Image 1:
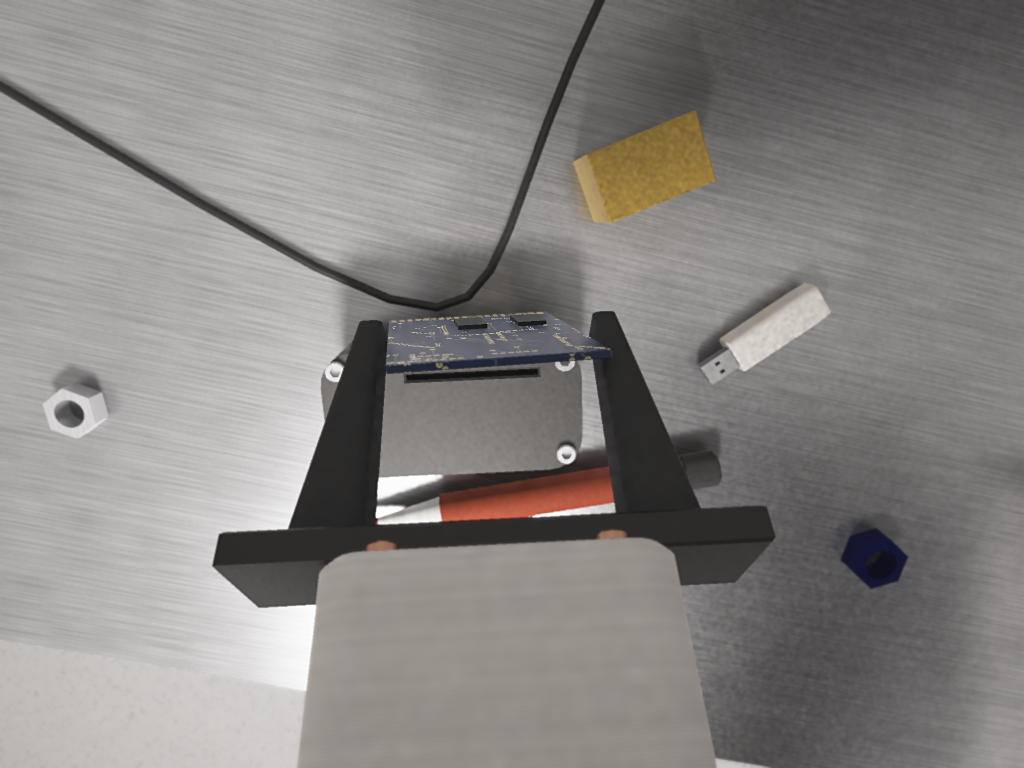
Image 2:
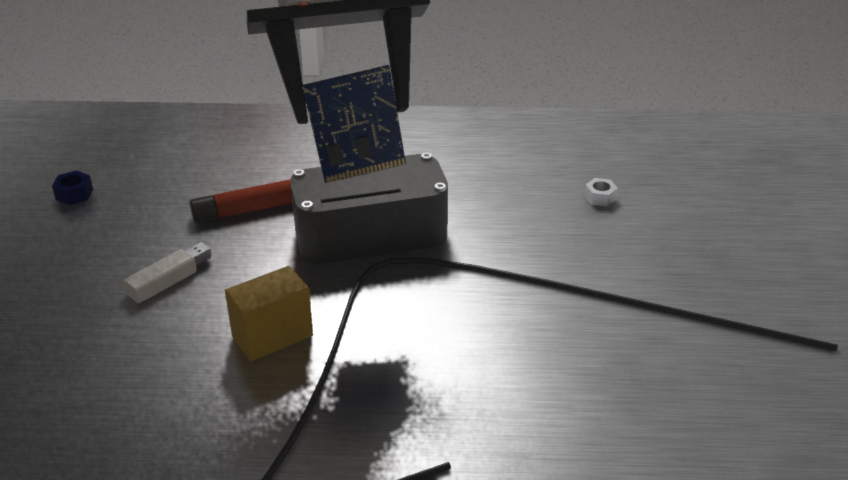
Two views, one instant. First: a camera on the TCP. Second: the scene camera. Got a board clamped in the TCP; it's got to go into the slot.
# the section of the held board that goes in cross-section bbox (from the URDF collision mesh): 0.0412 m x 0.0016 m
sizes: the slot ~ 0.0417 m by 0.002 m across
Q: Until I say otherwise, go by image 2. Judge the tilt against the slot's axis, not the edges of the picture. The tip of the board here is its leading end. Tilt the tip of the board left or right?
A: Left

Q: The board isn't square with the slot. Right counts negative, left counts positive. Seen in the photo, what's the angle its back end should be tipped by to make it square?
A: -7°

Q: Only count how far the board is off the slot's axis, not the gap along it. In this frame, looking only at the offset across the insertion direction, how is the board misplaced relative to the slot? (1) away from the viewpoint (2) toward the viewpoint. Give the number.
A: 2

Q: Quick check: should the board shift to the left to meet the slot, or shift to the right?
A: It should shift to the left.

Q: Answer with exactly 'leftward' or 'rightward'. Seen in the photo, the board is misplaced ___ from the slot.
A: rightward

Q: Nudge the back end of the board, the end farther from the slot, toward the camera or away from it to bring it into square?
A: Away from it
